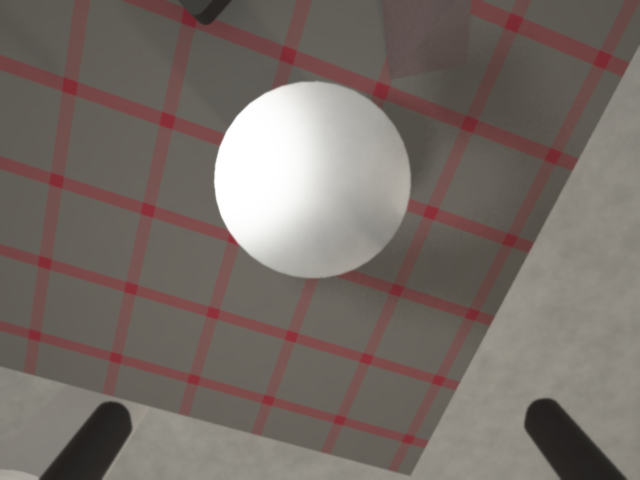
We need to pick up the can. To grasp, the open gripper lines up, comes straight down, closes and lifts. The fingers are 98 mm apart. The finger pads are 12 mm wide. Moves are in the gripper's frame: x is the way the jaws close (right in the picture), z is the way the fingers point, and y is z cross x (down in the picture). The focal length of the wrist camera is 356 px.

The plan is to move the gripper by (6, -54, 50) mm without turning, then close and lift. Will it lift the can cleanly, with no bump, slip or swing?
Yes.

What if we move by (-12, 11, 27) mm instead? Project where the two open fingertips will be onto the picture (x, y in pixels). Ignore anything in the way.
(141, 383) and (435, 381)

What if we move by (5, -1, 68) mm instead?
(222, 297) and (447, 296)

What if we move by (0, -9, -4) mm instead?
(120, 398) and (536, 395)

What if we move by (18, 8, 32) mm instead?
(235, 366) and (519, 364)

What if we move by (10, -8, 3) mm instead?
(174, 382) and (559, 379)

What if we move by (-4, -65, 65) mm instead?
(182, 145) and (442, 144)
